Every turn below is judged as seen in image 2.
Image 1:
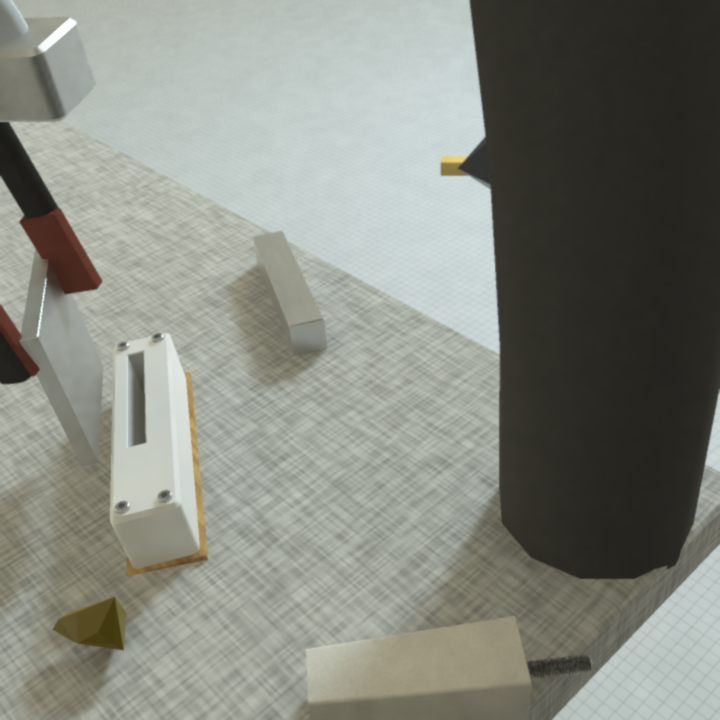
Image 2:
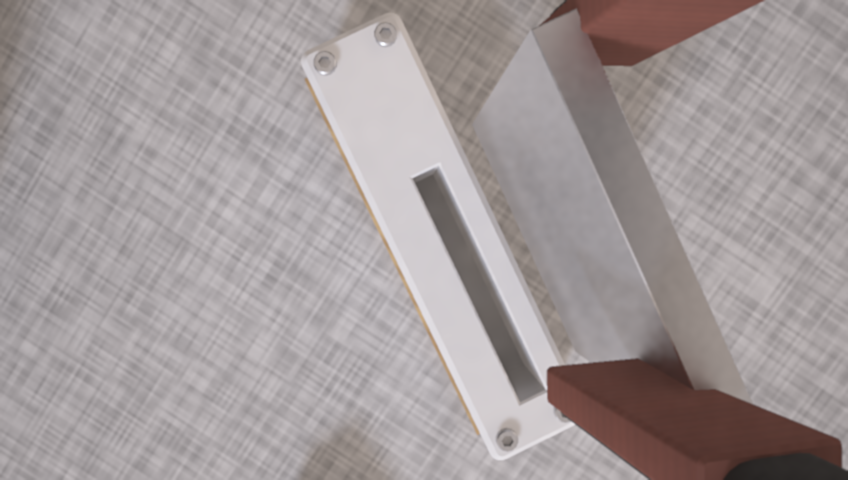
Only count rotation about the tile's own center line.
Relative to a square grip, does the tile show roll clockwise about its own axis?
No
